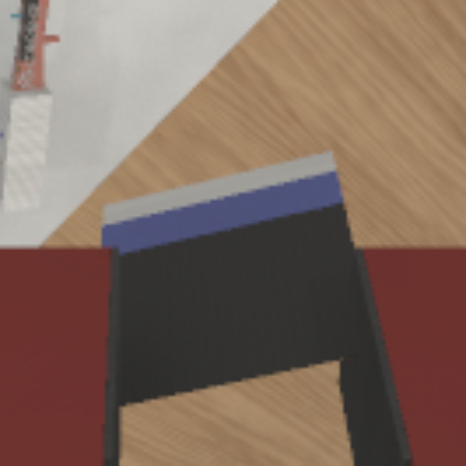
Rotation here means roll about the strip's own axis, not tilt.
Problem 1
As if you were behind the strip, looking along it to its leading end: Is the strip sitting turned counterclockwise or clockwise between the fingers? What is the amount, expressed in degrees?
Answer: 17 degrees counterclockwise
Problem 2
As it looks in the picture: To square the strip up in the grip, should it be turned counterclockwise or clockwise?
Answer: Clockwise
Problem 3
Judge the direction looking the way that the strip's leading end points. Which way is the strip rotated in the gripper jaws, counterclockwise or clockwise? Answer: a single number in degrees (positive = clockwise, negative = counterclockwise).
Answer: -17
